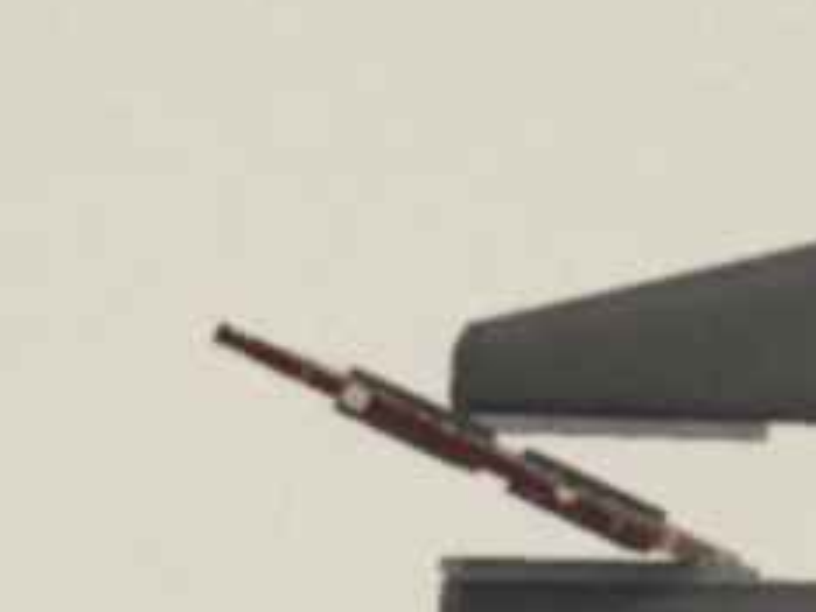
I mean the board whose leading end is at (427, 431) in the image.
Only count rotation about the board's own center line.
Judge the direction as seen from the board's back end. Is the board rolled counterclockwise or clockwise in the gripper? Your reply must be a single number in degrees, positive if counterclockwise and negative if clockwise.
+21

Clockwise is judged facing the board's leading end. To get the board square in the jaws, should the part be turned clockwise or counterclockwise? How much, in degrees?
Counterclockwise, 21°

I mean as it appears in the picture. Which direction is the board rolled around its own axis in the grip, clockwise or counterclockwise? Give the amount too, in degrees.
Clockwise, 21°
